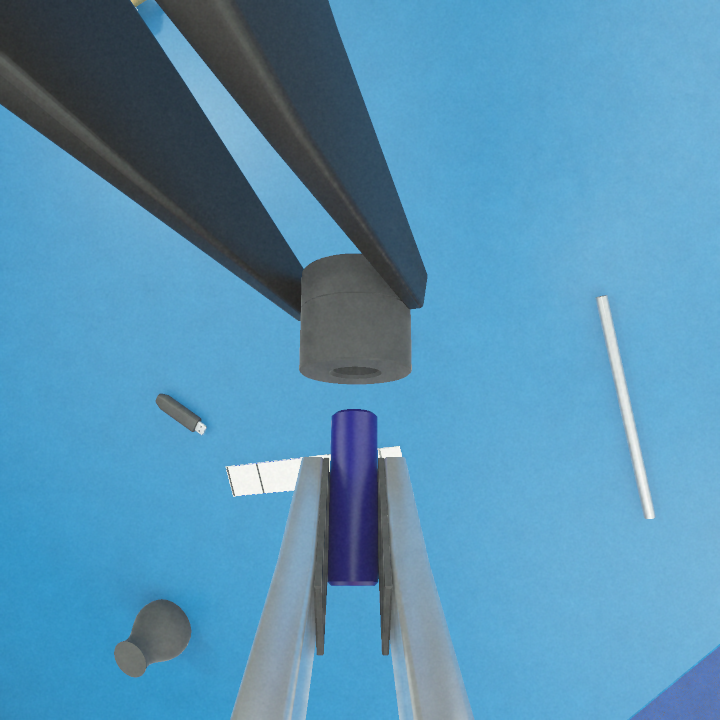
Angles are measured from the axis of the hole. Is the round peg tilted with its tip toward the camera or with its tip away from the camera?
It's tilted 7° with its tip away from the camera.

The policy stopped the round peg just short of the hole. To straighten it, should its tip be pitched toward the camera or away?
Its tip should be pitched toward the camera.

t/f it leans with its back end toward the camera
true

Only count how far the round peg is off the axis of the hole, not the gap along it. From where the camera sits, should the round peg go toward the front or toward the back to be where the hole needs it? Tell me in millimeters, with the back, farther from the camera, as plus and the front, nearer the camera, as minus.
+2.6 mm

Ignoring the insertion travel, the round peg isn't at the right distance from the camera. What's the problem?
It's too close to the camera.

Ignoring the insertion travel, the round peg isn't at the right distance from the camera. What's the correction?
Move it farther from the camera.
